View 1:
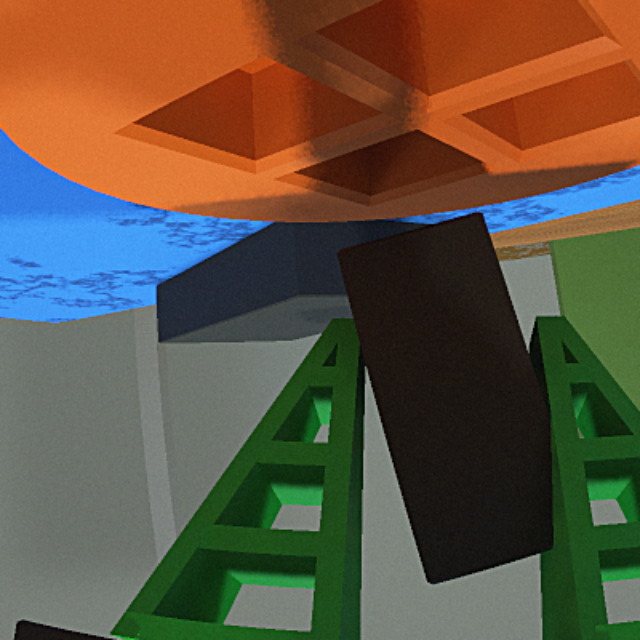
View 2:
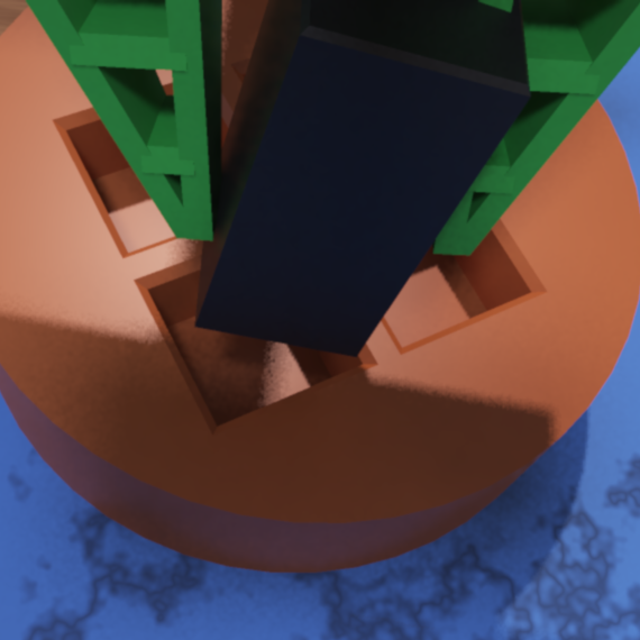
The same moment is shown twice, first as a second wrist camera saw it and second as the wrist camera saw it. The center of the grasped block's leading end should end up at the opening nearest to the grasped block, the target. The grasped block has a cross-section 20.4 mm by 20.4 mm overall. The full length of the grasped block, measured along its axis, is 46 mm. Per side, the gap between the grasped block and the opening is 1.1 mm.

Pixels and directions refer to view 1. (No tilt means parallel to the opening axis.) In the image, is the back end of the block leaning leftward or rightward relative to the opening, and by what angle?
Rightward, 9°
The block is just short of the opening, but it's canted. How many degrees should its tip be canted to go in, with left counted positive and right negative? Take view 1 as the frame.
-9°
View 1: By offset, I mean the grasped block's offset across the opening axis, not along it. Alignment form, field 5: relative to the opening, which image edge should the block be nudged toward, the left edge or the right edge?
Left edge
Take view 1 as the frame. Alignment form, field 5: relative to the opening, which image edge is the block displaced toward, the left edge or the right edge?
Right edge
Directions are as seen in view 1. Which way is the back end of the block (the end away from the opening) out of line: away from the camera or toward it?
Toward it
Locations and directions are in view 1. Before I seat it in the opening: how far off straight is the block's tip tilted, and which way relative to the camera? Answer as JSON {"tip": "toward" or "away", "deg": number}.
{"tip": "away", "deg": 6}
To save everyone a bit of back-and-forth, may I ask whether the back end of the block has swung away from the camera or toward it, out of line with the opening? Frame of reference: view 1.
Toward
